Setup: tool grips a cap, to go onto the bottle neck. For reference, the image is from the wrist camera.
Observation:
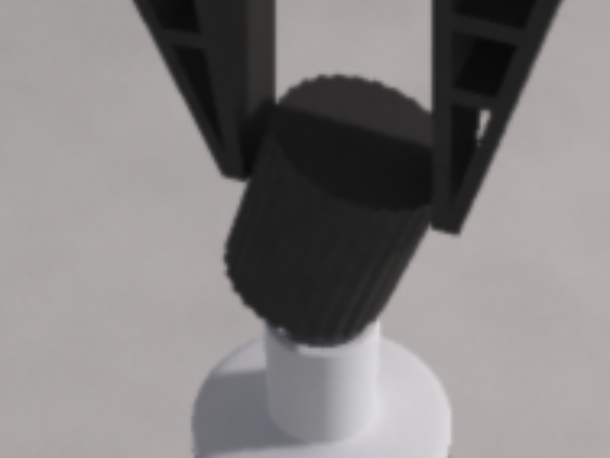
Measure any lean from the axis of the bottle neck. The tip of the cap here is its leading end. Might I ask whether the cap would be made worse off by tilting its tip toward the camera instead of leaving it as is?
No

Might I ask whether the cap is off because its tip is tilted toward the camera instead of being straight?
No

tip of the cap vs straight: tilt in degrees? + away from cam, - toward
+7°

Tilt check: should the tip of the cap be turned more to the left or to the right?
right

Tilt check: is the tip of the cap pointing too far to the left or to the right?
left

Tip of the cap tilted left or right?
Left

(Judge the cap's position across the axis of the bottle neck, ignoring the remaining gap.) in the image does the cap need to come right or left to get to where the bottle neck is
right

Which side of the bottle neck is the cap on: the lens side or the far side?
the lens side

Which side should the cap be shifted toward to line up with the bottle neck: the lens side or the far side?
the far side

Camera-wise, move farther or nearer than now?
Farther
